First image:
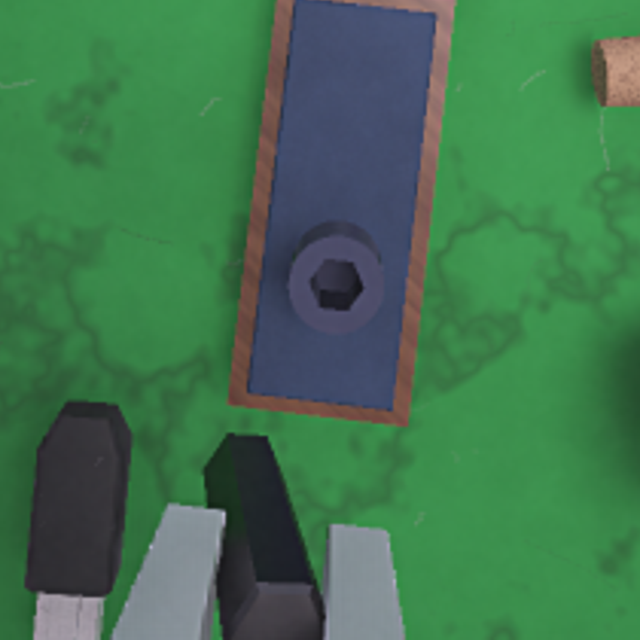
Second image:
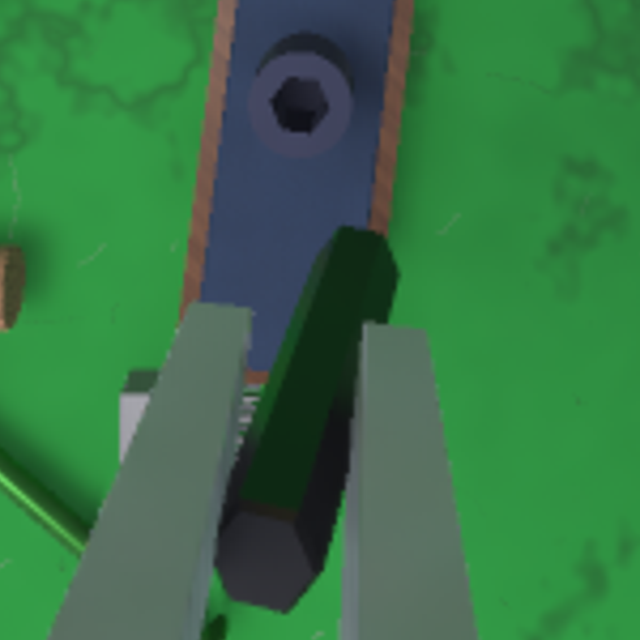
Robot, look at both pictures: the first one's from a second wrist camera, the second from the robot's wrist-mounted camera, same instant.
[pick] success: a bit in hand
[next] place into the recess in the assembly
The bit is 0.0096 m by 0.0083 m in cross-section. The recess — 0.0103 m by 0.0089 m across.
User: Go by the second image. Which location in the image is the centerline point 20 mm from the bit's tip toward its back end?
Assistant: (320, 381)
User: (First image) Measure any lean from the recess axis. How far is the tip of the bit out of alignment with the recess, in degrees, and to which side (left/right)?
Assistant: 9 degrees, left
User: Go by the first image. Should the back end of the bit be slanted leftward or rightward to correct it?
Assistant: It should be slanted leftward.
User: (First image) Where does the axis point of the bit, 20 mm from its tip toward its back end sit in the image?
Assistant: (257, 538)
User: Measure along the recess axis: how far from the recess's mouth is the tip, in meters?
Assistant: 0.064 m
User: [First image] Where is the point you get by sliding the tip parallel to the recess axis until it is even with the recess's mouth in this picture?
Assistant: (275, 304)
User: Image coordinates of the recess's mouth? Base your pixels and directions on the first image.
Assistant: (336, 285)
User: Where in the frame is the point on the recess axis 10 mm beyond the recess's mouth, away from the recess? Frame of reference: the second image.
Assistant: (295, 125)
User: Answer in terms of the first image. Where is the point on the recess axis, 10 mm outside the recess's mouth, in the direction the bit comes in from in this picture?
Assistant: (336, 302)
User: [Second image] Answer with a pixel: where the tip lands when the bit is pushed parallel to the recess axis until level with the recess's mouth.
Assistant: (365, 84)
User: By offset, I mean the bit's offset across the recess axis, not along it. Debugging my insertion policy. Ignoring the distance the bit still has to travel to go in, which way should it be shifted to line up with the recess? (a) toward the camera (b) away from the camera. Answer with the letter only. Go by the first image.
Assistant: a
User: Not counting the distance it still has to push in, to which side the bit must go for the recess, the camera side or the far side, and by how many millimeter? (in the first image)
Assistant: To the camera side, 5 mm.
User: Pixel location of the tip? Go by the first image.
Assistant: (242, 469)
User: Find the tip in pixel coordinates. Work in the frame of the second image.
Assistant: (358, 261)
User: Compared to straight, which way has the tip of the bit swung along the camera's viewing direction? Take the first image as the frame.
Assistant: Away from the camera
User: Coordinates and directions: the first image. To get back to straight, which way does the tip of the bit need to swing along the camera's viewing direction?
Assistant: Toward the camera
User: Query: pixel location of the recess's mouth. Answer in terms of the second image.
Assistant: (299, 105)
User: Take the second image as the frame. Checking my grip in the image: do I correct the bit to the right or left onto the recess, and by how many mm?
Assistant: Left, 10 mm
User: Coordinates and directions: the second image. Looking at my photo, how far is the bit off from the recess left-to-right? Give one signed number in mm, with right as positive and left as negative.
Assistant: +10 mm
